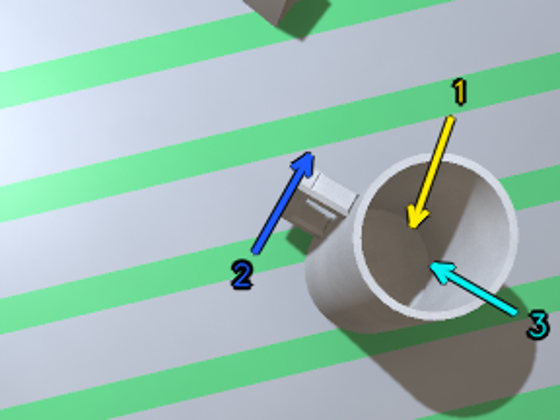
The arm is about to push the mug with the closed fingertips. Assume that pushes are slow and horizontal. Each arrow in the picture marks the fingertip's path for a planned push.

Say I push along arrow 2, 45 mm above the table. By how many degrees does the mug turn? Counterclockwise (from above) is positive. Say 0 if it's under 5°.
-31
